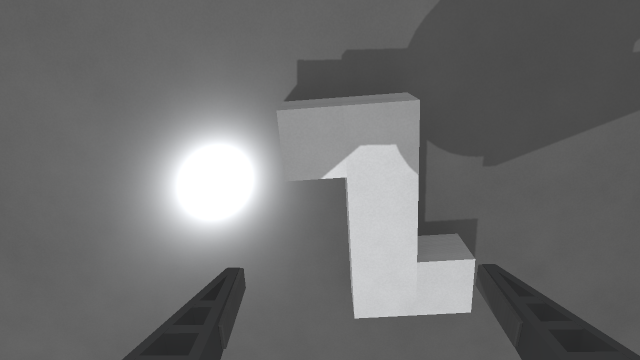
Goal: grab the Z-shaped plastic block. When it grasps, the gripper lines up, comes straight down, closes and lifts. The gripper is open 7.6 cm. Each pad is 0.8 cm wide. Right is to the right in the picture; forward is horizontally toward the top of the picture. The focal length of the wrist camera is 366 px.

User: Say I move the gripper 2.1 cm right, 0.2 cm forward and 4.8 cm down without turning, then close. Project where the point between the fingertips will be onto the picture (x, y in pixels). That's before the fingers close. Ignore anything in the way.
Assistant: (398, 209)

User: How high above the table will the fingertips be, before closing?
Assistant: 1.1 cm

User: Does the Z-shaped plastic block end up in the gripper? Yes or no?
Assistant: Yes

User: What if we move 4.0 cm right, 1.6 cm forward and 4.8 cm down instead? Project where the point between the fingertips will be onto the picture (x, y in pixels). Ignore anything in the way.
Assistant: (443, 180)

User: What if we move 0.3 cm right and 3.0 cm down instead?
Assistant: (361, 232)

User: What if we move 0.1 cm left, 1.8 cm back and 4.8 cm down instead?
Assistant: (346, 247)
